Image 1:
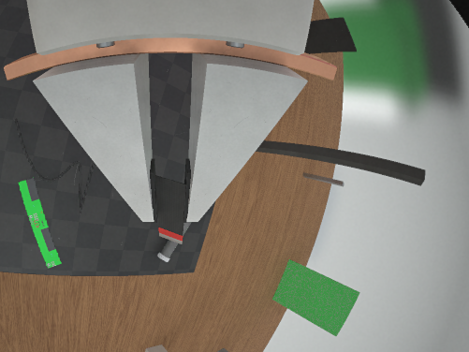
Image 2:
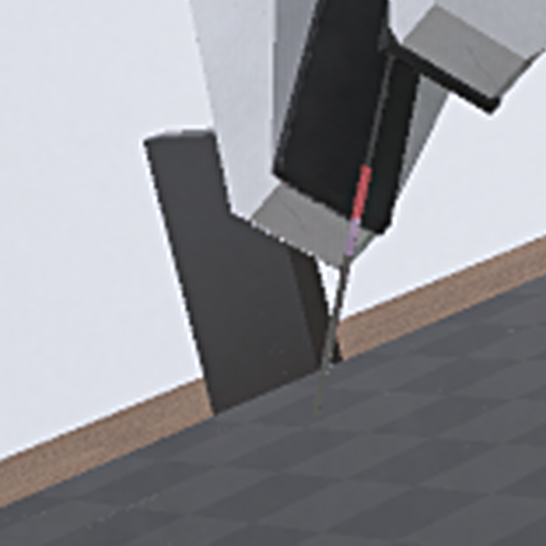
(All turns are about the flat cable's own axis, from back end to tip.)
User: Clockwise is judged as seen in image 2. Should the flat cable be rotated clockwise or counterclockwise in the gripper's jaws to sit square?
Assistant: Clockwise
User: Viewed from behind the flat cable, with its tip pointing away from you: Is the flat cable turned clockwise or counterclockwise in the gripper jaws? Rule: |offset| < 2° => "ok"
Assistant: Clockwise
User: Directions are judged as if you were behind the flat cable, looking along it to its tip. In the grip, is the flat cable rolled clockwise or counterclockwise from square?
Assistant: Clockwise
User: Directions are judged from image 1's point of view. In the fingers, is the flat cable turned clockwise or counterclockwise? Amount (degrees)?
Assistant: 24° clockwise
